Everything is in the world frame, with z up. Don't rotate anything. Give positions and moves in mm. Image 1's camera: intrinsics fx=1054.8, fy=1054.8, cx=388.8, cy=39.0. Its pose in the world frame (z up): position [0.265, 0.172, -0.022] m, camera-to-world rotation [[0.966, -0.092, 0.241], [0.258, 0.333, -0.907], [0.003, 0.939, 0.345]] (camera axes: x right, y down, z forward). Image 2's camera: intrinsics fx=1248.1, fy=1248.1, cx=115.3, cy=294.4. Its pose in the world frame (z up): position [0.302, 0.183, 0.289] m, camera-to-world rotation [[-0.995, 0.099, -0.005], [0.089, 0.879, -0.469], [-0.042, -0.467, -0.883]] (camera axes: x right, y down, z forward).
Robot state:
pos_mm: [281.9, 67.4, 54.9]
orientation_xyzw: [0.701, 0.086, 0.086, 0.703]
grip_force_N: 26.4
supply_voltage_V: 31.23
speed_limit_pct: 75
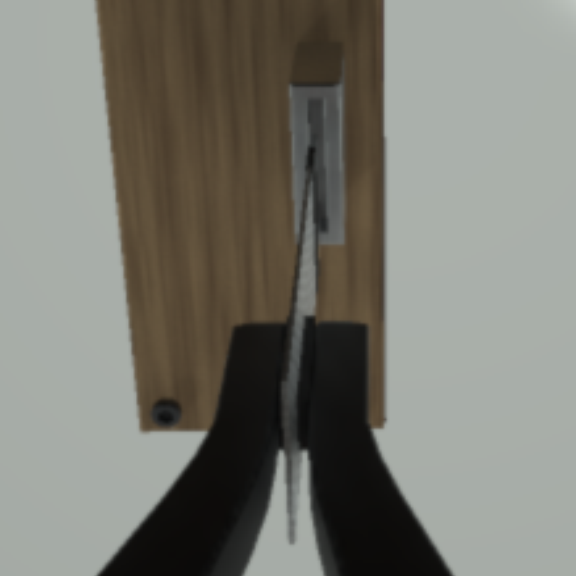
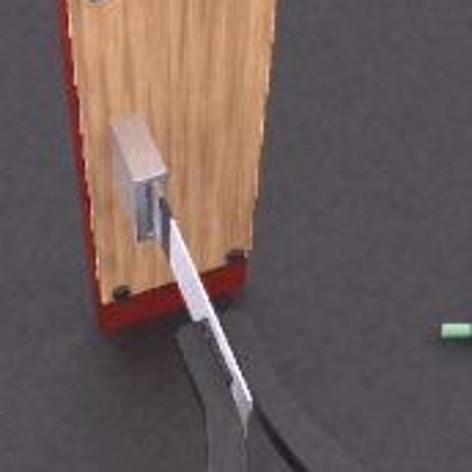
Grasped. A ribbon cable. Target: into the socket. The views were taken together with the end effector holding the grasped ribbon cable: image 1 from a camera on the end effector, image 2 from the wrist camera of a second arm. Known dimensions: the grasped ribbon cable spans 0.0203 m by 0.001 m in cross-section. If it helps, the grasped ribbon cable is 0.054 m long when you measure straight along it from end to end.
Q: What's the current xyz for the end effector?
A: [281.9, 67.4, 54.9]
